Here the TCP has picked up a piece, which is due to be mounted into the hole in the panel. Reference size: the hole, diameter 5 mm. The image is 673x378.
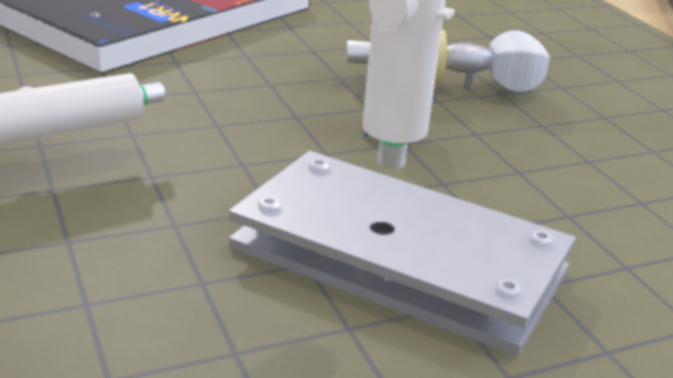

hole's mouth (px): x=382, y=228
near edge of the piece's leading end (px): x=390, y=169
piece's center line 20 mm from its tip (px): x=404, y=44
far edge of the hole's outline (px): x=383, y=221
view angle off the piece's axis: 62°
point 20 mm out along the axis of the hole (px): x=392, y=135
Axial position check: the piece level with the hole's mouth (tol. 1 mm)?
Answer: no
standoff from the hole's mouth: 24 mm
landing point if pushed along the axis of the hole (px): x=377, y=282
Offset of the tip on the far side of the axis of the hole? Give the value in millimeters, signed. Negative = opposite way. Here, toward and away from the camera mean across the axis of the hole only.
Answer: -18
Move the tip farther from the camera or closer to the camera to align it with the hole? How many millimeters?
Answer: farther, 18 mm
